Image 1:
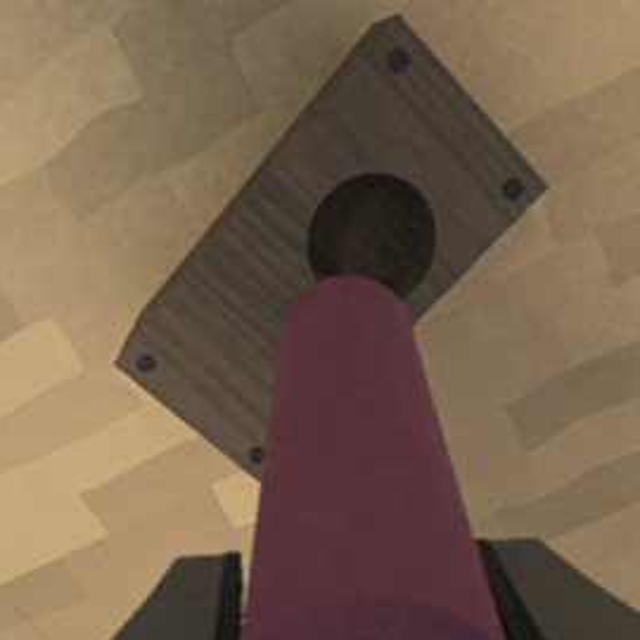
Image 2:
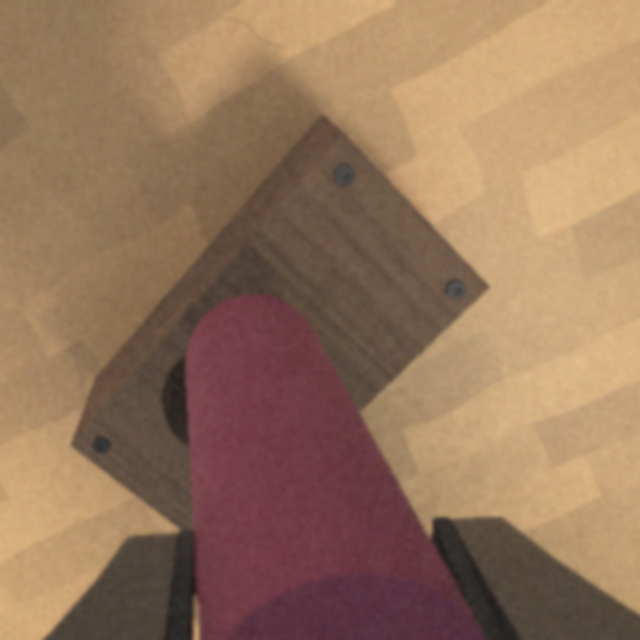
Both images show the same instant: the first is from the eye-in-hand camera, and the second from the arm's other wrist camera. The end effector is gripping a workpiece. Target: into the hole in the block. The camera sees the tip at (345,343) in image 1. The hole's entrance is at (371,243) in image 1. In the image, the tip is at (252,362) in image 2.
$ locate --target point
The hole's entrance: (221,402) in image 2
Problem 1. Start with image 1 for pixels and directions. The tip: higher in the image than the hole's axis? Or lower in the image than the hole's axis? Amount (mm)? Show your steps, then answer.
Tip at (345,343), hole at (371,243)
Gap along the axis ≈ 19.3 mm
Pushed straight in, it lands at (338,319)
Its miss has a component of 75.7 px down in the image
Scale that way ≈ 4.67 px/mm
Offset = 75.7 / 4.67 = 16.2 mm
Final answer: 16.2 mm lower
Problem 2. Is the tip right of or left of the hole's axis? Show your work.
Tip at (345,343), hole at (371,243)
Gap along the axis ≈ 19.3 mm
Pushed straight in, it lands at (338,319)
Its miss has a component of 28.9 px left
Scale that way ≈ 4.51 px/mm
Offset = 28.9 / 4.51 = 6.4 mm
Final answer: left
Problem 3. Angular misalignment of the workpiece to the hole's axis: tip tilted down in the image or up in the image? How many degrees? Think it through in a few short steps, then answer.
Tip at (345,343)
50 mm back along its center line: (353,447)
If it were straight, that would be at (370,434)
The difference has a component of 13.1 px down in the image
At about 6.0 px/mm, that's 13.1 / 6.0 = 2.2 mm
Its tail end leans asin(2.2 / 50) = 3° that way, so its tip points up in the image
Final answer: 3° up
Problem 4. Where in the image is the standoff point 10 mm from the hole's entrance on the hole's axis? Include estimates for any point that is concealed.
(376,252)
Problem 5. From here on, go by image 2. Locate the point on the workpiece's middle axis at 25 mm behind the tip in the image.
(264,402)
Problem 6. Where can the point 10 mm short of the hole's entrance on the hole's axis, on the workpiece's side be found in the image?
(221,418)
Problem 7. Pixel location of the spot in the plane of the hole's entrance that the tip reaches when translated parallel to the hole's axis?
(250,333)
